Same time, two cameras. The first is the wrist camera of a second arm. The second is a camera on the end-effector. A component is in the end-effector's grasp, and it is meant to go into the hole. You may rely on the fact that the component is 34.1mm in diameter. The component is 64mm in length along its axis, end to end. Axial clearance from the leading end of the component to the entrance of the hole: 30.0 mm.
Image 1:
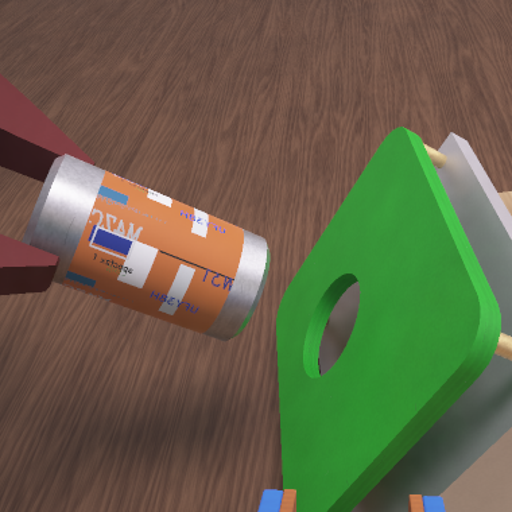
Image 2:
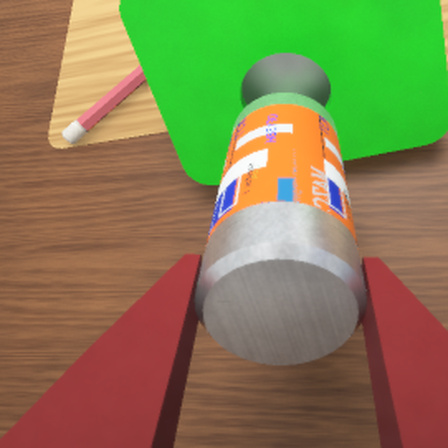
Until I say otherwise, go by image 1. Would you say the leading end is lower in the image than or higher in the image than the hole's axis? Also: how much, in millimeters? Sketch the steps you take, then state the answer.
Leading end at (248, 291), hole at (330, 325)
Gap along the axis ≈ 30.0 mm
Pushed straight in, it lands at (331, 324)
Its miss has a component of 1.3 px up in the image
Scale that way ≈ 3.06 px/mm
Offset = 1.3 / 3.06 = 0.4 mm
Answer: higher, 0.4 mm
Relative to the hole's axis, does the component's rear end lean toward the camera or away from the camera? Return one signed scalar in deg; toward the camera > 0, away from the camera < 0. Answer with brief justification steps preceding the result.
If it were straight, the component would be seen about 75° from end-on
It's seen about 75° from end-on
Its rear end leans 75 - 75 = 0°
Answer: 0
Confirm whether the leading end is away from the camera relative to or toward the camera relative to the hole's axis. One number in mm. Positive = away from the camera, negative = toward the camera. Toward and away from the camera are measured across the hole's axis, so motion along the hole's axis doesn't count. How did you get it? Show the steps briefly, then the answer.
Image 1: leading end at (248, 291), hole at (330, 325)
Image 2: leading end at (284, 135), hole at (286, 95)
Let g be the gap along the axis, d the offset away from image 1's camera, and s the offset downward in image 1
s ≈ -0.4 mm
In image 1 it looks 27.5 mm out along the axis: 0.92 g + 0.38 d = 27.5
In image 2 it looks 0.2 mm across the axis (right is positive): -0.64 d + 0.76 s = 0.2
Solving: g = 30.2 mm, d = -0.8 mm
Answer: -0.8
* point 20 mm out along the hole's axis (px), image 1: (275, 303)
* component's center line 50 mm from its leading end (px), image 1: (86, 228)
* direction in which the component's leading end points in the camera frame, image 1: [0.86, 0.33, 0.38]
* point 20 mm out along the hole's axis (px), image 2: (284, 121)
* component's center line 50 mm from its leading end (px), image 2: (282, 258)
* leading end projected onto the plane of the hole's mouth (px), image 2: (286, 93)
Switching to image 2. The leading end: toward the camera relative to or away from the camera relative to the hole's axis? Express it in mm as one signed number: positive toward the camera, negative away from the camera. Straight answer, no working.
+0.9
